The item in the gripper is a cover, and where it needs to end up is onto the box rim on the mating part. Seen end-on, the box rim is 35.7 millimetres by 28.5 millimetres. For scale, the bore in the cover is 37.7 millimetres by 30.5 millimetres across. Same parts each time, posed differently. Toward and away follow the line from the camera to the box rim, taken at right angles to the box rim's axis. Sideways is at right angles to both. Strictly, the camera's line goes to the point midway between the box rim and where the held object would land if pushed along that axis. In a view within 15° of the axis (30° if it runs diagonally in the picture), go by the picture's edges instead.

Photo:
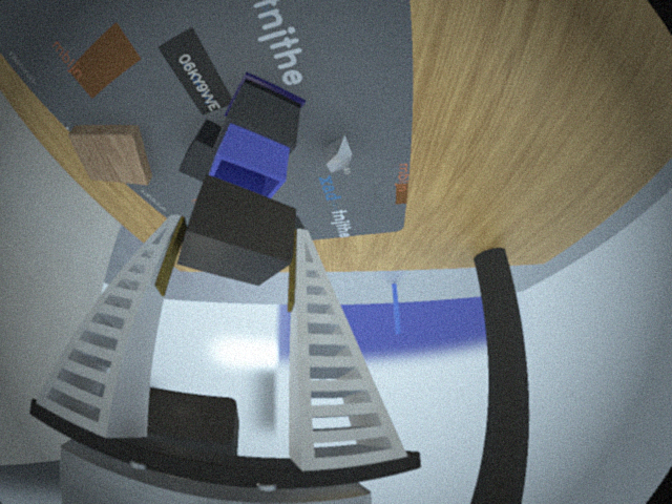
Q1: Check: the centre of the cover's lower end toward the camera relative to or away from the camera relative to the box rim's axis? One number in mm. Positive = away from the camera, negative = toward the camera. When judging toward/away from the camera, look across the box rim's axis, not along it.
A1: -6.9
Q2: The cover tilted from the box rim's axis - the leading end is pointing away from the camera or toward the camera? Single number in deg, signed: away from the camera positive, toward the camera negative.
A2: 2
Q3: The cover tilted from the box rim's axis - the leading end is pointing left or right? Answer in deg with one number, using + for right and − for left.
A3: 1
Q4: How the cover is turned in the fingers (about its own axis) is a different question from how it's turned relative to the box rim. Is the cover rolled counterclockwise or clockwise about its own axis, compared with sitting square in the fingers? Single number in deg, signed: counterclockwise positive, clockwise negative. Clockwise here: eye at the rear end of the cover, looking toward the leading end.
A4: -22
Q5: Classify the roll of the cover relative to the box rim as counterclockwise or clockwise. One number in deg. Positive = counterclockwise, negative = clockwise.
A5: -1
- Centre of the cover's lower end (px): (239, 211)
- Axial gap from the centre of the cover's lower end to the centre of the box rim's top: 20.9 mm

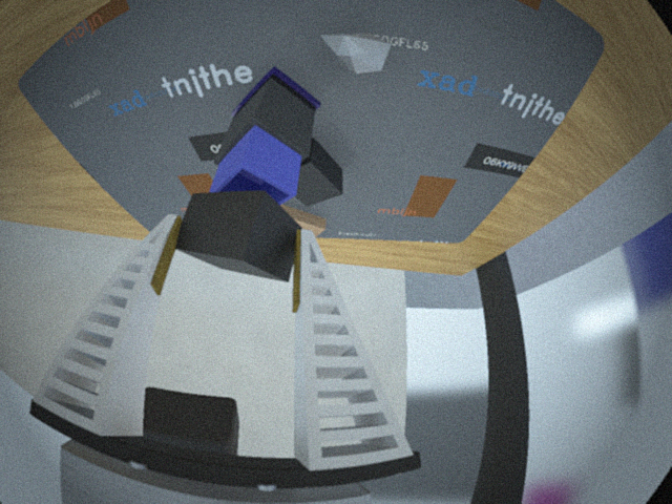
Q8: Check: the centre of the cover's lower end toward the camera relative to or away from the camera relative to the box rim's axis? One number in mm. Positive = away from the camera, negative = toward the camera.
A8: -1.9
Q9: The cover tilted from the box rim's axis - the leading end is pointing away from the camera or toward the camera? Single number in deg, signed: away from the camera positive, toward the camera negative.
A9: -12
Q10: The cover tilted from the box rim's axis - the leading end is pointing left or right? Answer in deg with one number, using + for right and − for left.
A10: 6
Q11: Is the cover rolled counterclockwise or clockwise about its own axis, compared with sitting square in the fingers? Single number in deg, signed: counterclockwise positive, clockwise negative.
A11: 33
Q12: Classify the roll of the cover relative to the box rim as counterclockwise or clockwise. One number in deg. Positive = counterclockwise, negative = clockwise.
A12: -25
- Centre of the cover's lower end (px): (247, 209)
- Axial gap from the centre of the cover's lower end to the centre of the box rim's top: 7.7 mm

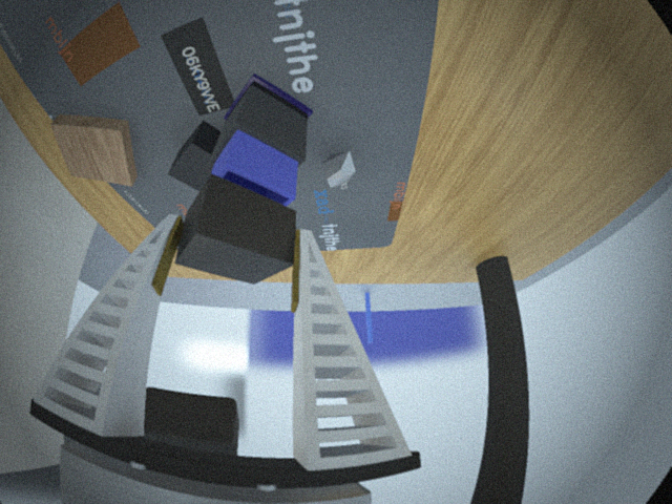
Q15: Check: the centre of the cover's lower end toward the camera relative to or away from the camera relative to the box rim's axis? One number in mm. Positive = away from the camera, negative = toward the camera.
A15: -0.2
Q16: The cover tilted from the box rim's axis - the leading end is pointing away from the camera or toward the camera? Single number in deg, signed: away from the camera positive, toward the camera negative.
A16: -1
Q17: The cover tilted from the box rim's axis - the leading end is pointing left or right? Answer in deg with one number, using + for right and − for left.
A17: -1
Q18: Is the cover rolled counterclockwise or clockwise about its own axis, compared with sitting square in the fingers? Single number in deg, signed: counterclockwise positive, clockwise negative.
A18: -30
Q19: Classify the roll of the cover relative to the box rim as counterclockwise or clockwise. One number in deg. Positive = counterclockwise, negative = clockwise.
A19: -2
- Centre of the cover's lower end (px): (238, 211)
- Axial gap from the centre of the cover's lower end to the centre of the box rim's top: 7.6 mm

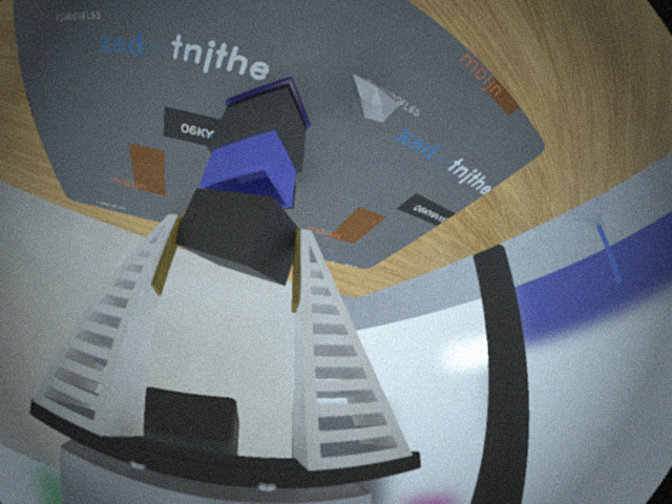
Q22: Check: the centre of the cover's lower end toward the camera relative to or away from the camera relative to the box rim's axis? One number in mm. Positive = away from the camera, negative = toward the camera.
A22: -1.9
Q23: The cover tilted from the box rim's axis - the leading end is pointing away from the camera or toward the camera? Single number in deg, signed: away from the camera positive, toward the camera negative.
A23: -18
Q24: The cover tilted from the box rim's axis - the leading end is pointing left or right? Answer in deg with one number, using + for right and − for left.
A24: 11
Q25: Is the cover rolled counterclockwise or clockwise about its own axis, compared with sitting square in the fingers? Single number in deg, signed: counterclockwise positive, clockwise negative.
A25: 28
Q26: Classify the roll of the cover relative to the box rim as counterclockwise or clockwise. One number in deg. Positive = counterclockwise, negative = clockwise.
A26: -3
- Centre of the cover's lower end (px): (250, 210)
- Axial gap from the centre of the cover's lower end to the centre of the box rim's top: 8.9 mm

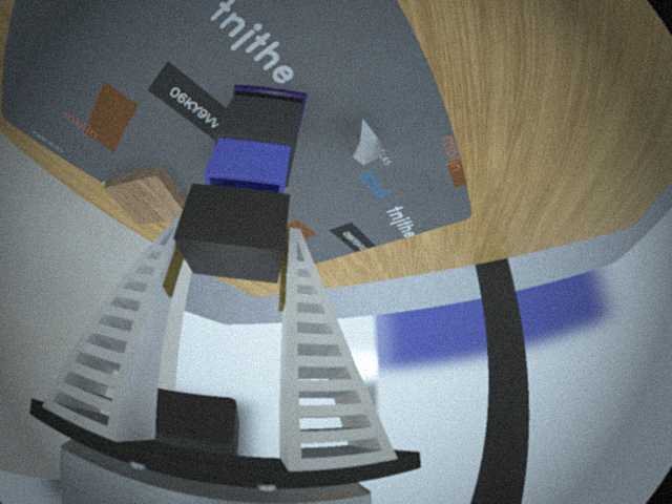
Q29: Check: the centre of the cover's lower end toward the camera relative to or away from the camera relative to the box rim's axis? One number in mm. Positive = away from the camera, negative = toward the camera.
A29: 0.0
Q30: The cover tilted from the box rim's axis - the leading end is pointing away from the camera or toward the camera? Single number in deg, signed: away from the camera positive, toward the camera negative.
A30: 0
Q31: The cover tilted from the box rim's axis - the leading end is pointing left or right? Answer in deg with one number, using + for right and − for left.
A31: 0
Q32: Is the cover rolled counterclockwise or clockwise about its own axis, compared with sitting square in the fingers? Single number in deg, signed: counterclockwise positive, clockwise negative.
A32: 0
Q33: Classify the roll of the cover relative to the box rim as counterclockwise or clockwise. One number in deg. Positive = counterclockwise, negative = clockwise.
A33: 0
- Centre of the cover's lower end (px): (241, 211)
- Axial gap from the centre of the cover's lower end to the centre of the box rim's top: 7.5 mm

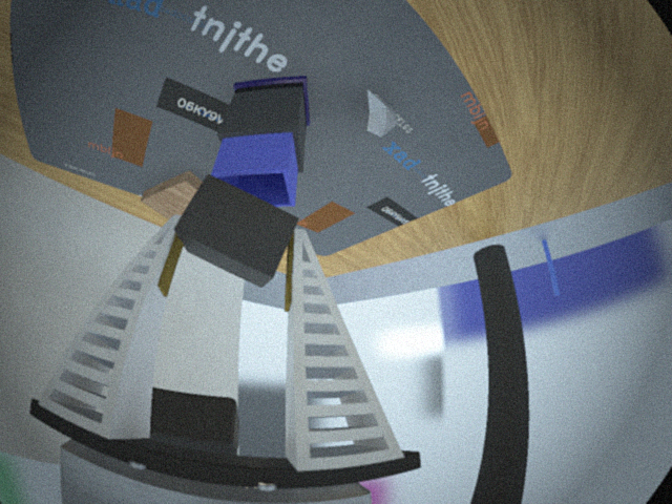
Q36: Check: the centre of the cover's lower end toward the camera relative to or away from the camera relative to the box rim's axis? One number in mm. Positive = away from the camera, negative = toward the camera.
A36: -2.7
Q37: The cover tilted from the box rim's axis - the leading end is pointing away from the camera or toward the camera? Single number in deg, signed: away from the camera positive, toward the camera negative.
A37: -7
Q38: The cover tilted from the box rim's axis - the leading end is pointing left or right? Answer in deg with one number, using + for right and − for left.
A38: 18
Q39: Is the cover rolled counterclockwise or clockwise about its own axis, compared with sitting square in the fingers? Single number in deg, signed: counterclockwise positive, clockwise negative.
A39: -8
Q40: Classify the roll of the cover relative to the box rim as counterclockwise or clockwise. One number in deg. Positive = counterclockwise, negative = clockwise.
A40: -23
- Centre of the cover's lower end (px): (249, 211)
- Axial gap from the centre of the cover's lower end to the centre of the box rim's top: 13.2 mm

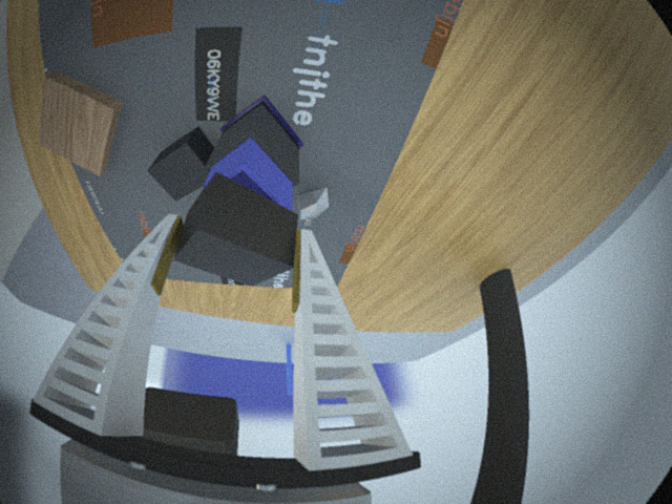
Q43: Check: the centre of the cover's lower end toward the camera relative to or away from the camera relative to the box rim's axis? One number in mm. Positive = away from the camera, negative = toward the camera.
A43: -1.4
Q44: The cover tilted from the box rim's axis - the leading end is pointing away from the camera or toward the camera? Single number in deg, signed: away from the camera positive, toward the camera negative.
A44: -11
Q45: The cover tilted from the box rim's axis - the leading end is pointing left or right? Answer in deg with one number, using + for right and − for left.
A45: 1
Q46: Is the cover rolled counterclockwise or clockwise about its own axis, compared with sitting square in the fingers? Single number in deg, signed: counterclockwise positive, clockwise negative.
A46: -31
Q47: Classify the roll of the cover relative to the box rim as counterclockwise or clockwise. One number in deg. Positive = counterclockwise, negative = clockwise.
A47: 15
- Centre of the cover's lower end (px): (240, 211)
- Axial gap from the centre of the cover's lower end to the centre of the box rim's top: 6.2 mm

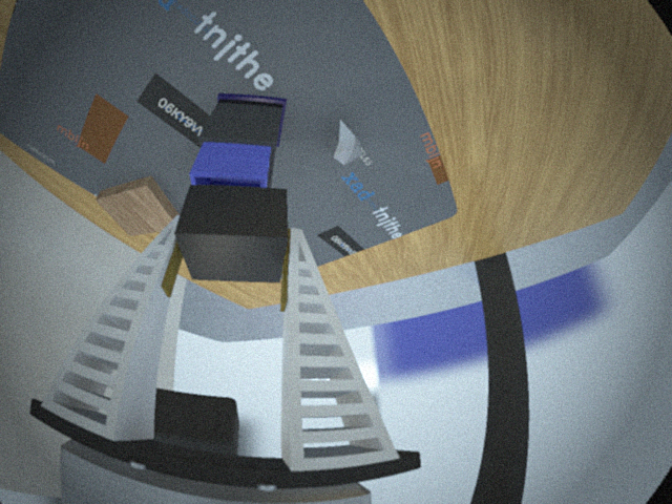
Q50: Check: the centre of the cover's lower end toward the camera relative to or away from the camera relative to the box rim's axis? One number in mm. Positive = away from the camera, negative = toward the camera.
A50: -3.5
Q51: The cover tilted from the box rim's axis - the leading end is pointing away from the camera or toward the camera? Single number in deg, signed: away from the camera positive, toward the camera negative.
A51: 5
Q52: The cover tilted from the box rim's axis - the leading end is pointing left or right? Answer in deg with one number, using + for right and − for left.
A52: -2
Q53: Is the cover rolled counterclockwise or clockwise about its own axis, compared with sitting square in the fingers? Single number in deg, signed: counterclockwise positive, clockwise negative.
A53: 0
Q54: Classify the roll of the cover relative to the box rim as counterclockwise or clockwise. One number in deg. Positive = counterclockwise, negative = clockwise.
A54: 0
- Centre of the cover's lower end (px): (238, 213)
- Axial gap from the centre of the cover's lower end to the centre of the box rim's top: 11.3 mm
